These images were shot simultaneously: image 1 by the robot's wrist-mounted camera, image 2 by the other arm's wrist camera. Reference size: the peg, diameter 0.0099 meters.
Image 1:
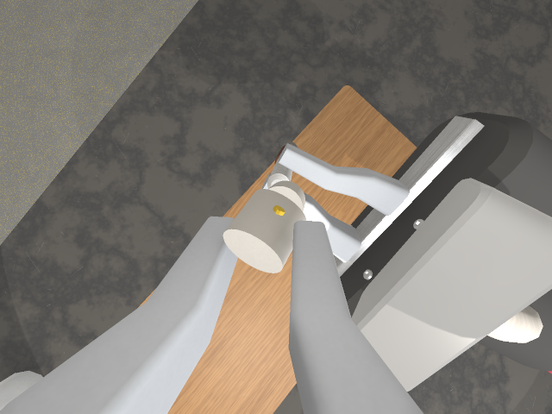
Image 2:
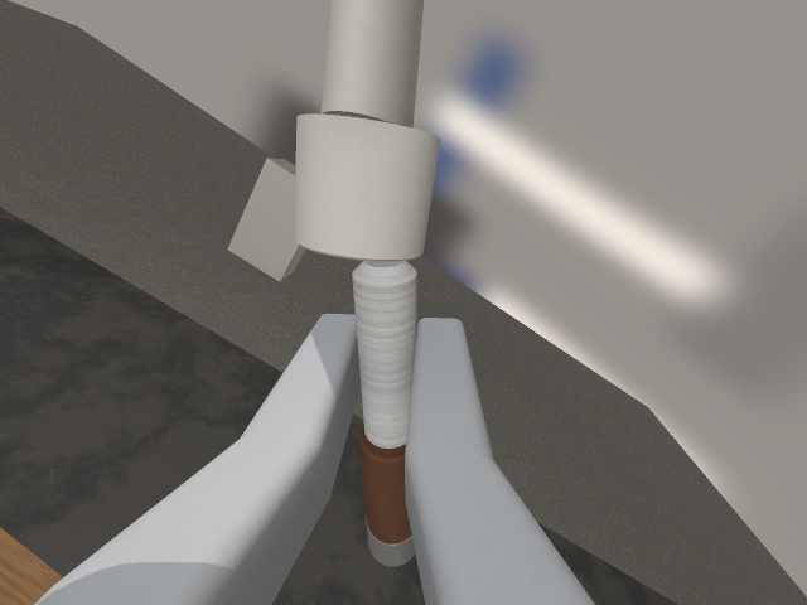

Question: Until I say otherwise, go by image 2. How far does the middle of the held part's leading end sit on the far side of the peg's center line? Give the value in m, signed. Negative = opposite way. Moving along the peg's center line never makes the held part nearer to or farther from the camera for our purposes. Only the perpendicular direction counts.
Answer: -0.005
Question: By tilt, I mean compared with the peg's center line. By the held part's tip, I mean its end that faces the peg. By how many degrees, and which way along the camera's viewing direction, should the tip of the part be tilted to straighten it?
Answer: 7° away from the camera
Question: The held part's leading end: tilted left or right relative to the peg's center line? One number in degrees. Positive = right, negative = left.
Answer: -9
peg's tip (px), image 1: (277, 185)
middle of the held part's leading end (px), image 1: (285, 200)
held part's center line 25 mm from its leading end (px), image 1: (274, 217)
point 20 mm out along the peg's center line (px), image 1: (271, 205)
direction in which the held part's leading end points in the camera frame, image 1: [0.18, -0.25, 0.95]
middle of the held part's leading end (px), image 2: (360, 246)
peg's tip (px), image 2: (384, 260)
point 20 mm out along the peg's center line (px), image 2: (379, 107)
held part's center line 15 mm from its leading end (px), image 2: (371, 119)
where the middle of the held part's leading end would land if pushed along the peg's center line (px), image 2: (361, 274)
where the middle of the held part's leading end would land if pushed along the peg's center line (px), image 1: (286, 196)
